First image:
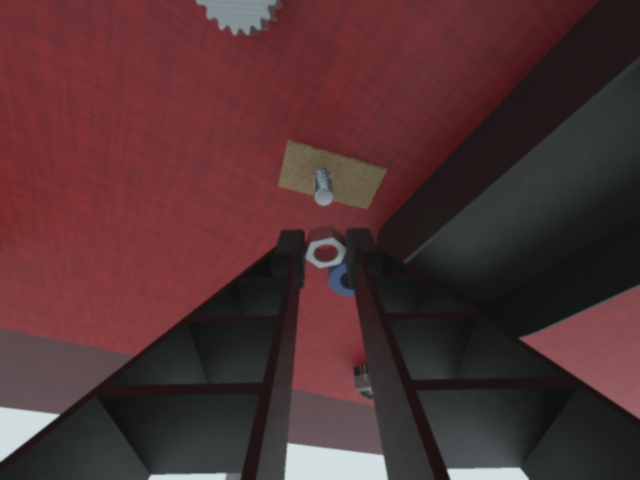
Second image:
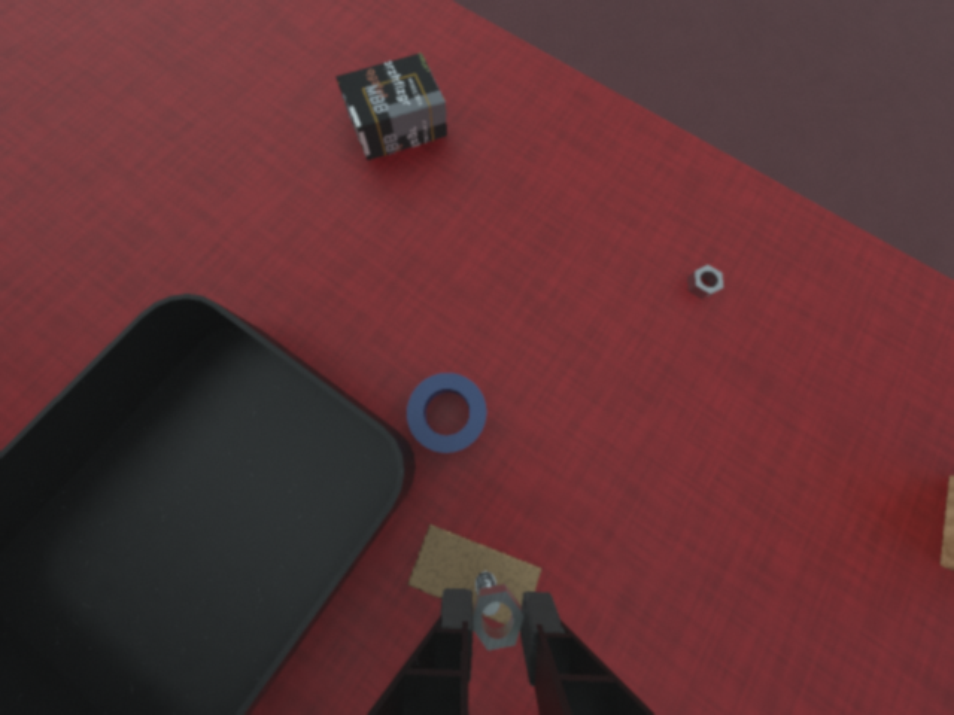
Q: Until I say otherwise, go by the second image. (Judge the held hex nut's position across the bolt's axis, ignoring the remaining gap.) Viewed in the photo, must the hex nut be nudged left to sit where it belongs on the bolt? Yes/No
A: Yes

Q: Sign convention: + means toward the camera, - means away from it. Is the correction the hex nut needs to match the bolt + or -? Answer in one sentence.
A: The correction is -.
